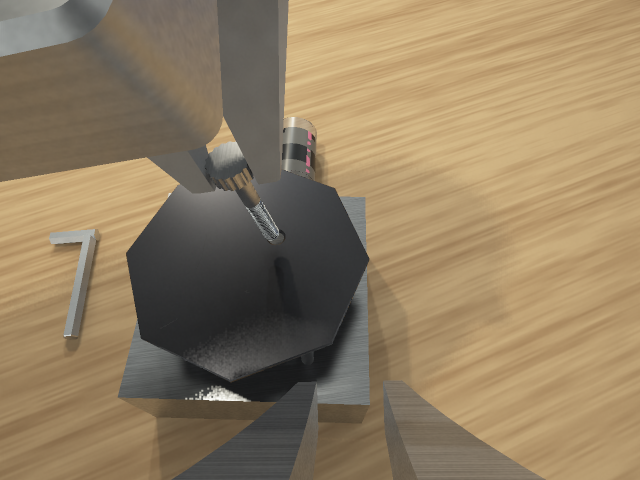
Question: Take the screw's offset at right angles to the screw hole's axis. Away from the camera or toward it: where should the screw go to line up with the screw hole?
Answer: Away from it
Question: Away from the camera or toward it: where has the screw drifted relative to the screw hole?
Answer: Toward it
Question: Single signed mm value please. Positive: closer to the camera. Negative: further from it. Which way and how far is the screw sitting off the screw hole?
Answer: 3.1
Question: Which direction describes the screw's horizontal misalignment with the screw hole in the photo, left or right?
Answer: Left
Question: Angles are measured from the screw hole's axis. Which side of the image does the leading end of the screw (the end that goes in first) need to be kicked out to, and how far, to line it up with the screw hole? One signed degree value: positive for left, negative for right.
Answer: 11°
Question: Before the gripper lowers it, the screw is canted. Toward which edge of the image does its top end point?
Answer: Left
